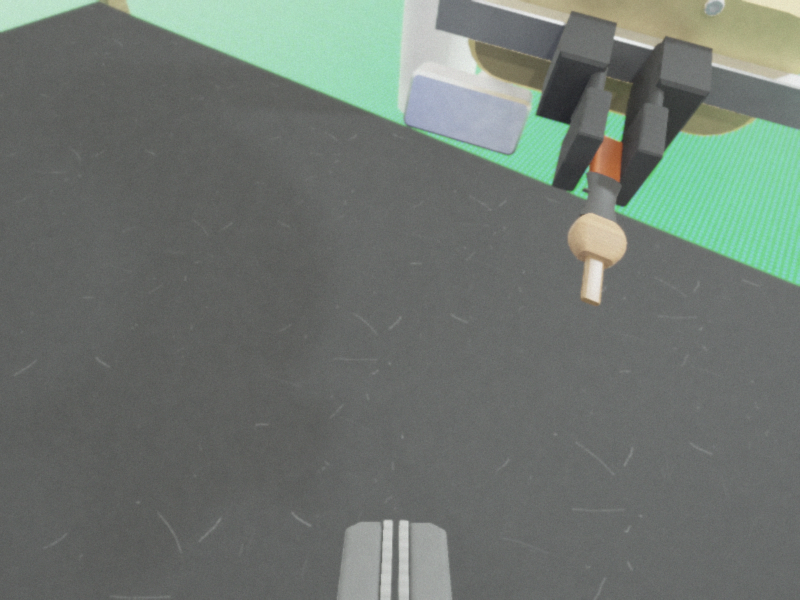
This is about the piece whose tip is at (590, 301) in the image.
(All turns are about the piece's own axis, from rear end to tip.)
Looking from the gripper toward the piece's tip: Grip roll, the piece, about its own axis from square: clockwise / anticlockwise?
Anticlockwise
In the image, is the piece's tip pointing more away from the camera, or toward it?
Toward
